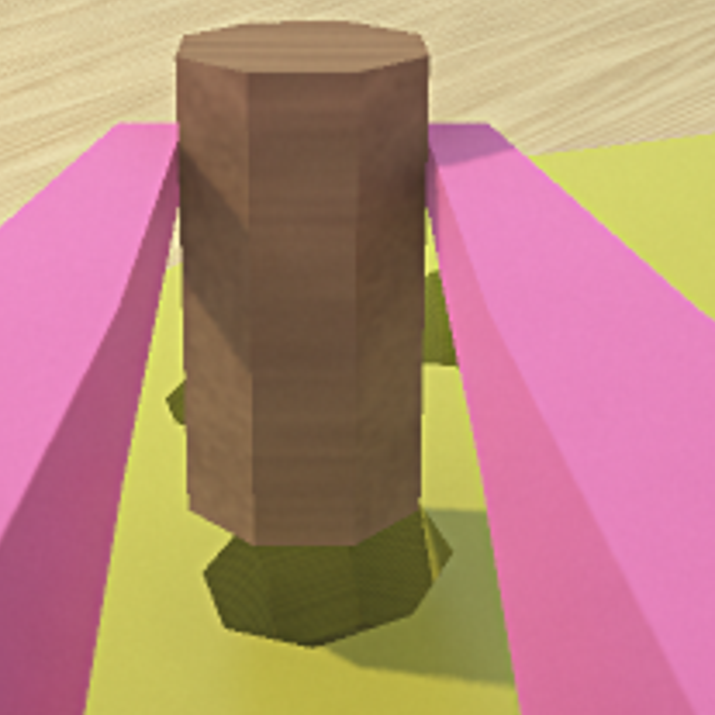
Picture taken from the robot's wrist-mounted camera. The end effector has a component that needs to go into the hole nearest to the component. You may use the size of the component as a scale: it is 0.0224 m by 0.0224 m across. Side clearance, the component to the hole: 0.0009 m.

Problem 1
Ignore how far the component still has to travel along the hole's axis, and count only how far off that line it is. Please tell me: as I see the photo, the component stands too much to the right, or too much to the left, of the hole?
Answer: Too much to the left

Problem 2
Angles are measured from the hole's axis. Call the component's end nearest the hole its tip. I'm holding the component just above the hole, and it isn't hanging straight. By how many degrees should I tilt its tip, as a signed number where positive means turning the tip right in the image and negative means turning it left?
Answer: 10.1°

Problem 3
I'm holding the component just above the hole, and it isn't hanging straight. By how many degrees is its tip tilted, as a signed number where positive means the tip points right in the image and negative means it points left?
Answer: -10.1°

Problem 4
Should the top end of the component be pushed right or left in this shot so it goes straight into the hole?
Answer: Left.

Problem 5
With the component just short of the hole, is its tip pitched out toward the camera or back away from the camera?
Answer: Out toward the camera

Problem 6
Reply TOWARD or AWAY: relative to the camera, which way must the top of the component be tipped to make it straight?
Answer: TOWARD
